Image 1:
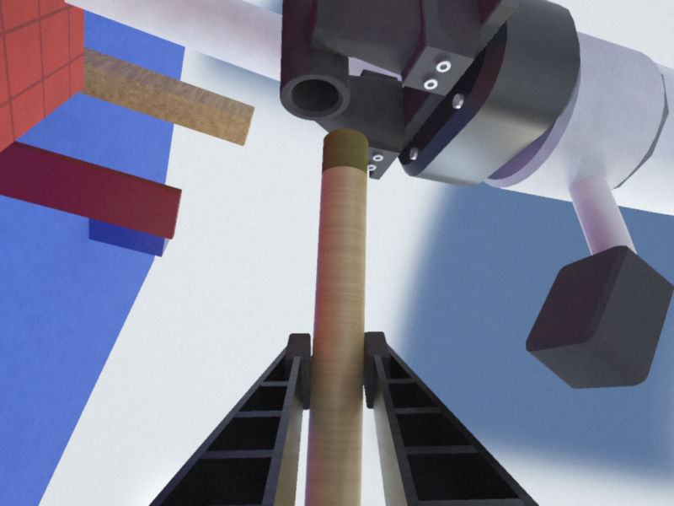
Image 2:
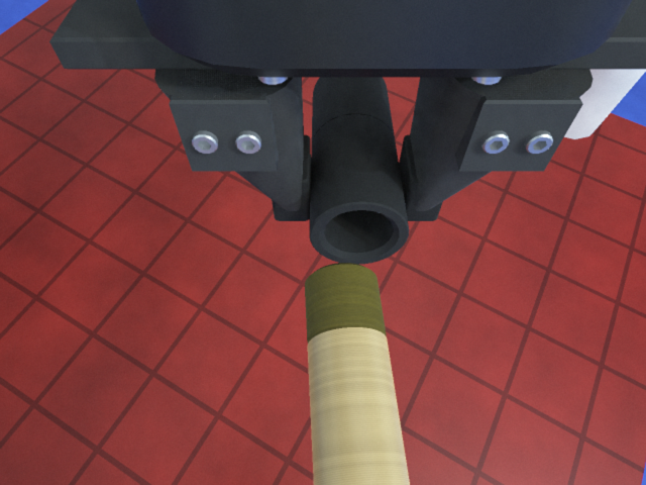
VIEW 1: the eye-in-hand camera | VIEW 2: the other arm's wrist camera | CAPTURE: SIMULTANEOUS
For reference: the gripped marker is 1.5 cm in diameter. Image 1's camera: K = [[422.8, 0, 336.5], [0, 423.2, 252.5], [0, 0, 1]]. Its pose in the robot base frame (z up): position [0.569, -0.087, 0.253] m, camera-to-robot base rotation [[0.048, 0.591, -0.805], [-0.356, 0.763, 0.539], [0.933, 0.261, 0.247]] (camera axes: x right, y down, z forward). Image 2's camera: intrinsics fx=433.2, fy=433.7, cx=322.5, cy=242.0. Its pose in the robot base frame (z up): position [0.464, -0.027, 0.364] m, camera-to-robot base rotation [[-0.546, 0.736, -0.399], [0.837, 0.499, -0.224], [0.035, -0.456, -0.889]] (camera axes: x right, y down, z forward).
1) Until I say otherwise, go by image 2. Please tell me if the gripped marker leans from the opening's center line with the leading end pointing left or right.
left
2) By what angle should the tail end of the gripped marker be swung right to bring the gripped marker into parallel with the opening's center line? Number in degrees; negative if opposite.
-3
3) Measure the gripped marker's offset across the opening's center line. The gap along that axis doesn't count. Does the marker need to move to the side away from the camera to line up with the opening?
Yes
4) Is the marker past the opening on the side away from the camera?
No
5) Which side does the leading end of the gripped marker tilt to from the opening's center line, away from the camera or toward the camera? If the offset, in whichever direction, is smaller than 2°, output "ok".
toward
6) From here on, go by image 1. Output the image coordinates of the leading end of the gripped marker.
(345, 139)
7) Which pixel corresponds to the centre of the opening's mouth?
(314, 99)
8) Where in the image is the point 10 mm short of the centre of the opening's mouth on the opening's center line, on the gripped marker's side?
(315, 123)
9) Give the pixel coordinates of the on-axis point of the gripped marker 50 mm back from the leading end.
(340, 285)
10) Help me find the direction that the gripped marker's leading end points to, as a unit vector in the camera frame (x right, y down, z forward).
[0.04, -0.96, 0.29]
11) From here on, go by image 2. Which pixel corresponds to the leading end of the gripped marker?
(340, 279)
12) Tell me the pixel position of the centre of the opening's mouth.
(358, 237)
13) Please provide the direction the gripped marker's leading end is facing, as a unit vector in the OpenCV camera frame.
[-0.06, -0.81, 0.58]
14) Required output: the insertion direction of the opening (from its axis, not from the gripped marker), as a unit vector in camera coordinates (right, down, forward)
[0.00, -0.79, 0.61]
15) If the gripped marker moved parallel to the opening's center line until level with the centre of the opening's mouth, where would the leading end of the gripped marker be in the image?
(338, 212)
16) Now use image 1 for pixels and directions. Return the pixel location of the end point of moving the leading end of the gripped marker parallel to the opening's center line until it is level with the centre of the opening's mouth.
(344, 94)
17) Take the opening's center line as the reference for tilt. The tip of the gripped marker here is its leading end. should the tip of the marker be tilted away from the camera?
yes
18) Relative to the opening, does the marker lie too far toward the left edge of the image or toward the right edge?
It lies too far toward the right edge.
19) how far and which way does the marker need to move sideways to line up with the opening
10 mm left
